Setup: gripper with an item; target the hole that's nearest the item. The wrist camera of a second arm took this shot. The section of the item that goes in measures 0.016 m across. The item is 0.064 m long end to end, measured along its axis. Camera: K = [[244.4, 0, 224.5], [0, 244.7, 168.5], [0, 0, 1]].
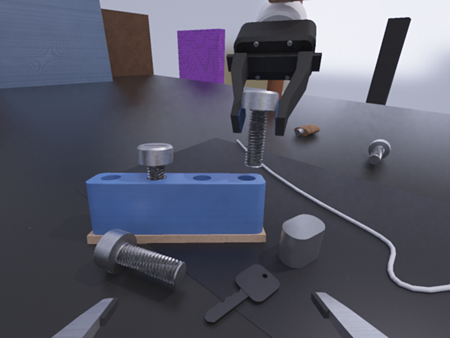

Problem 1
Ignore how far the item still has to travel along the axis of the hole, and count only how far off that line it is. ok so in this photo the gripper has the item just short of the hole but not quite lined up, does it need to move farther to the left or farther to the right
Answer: farther to the left
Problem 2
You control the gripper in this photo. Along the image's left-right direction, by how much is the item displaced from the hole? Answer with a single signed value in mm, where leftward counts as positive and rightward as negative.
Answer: -5.5 mm
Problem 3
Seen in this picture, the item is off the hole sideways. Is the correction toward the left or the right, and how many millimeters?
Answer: Toward the left, 5.5 mm
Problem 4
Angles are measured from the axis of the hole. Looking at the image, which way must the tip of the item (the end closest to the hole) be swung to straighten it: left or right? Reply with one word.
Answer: right
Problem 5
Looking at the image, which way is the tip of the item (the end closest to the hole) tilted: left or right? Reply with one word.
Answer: left
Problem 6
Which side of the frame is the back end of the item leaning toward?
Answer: Right
